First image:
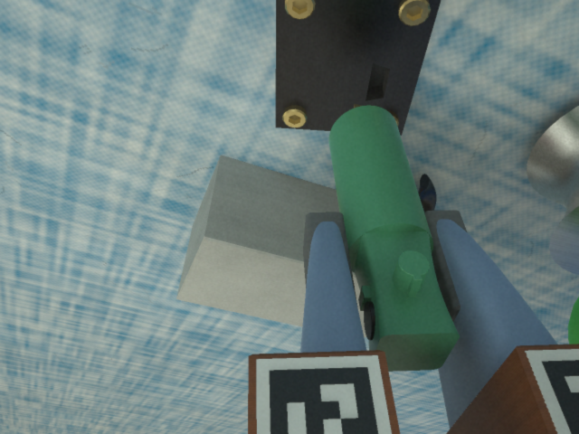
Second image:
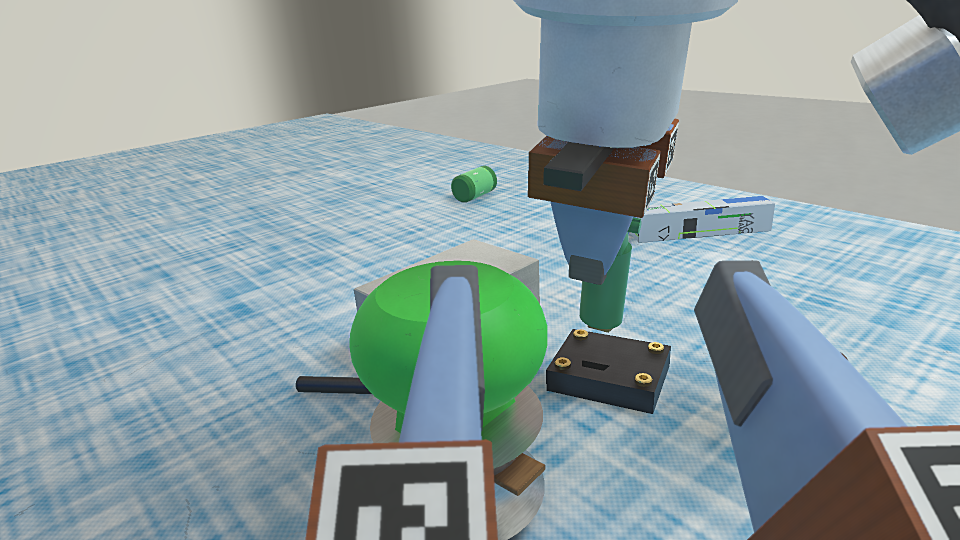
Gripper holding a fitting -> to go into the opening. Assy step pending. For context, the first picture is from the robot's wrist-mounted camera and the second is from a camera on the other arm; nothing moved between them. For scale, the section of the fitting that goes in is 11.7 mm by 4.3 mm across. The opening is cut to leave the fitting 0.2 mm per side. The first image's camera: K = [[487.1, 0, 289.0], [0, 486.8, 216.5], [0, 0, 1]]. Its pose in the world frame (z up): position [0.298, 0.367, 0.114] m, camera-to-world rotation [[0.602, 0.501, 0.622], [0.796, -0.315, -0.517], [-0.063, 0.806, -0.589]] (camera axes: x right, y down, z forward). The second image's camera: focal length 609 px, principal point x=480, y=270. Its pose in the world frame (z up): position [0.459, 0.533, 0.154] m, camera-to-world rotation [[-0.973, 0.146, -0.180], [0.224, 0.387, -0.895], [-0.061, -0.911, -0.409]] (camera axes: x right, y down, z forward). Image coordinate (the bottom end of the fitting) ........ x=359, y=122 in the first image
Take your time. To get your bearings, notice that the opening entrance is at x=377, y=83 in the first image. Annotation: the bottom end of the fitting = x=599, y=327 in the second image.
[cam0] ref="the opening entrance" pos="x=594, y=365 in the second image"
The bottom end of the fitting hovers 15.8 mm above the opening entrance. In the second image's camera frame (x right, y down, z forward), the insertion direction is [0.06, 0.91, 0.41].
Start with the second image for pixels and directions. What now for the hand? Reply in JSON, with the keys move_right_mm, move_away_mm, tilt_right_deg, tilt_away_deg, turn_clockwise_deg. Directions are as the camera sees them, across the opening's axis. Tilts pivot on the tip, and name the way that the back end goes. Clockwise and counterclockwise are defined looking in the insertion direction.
{"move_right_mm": -1.8, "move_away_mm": -4.8, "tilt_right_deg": -4, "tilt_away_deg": 7, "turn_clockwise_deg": 0}
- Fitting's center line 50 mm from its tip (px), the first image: x=401, y=303
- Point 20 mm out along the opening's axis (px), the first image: x=381, y=138
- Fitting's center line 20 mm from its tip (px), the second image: x=603, y=287
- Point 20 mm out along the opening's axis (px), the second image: x=595, y=324
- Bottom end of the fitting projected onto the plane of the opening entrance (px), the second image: x=598, y=359
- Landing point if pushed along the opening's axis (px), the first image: x=358, y=80
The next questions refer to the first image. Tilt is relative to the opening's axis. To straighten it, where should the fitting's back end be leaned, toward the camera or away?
It should be leaned away from the camera.
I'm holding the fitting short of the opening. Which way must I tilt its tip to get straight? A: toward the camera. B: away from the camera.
A
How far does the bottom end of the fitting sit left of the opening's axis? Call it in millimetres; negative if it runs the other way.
4.9
